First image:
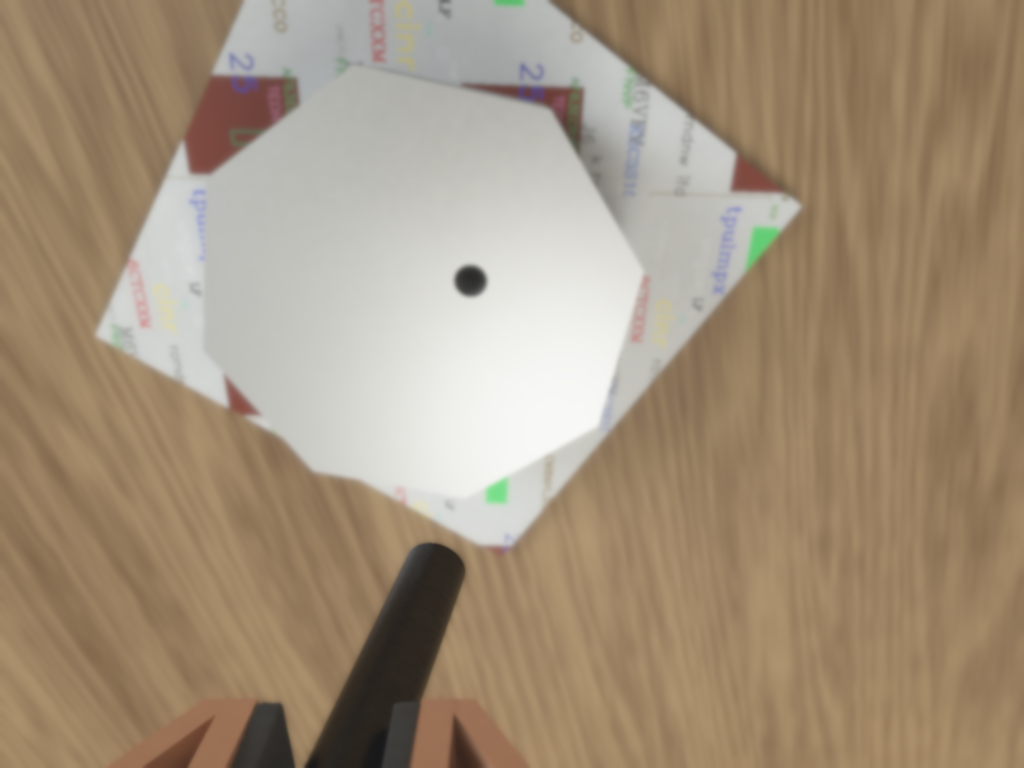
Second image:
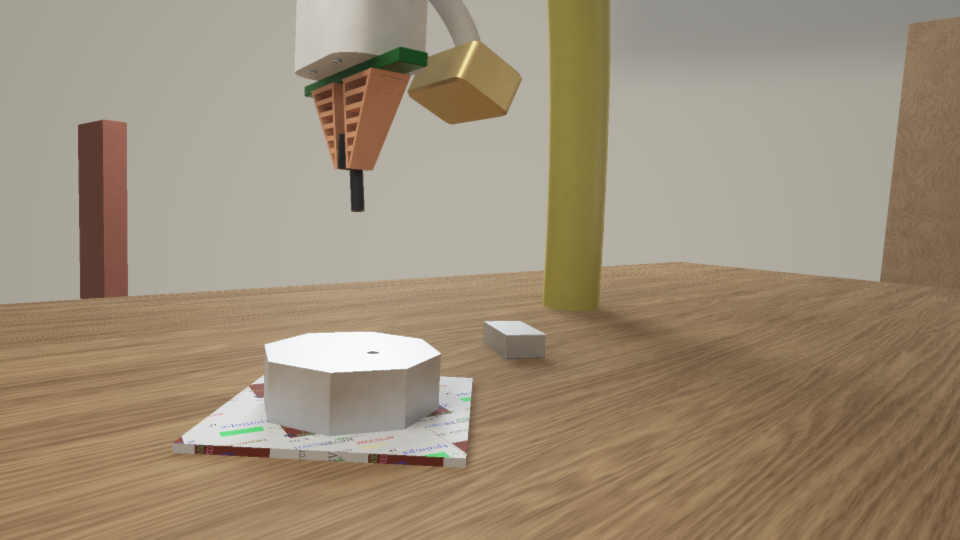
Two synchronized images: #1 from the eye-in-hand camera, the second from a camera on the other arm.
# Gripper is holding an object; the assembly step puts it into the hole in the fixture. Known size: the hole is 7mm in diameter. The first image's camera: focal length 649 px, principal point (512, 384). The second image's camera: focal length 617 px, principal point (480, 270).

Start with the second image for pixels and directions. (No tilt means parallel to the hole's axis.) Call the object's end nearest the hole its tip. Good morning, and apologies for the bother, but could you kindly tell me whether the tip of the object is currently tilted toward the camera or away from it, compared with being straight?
Toward

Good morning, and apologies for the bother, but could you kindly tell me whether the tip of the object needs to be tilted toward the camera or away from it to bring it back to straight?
Away

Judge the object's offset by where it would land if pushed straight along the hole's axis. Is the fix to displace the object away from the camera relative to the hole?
Yes

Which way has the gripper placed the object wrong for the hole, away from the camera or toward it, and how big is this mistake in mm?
Toward the camera, 4.5 mm.

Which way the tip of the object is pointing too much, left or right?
It points too much to the right.

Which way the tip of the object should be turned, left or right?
It should be turned to the left.

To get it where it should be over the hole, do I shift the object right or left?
right
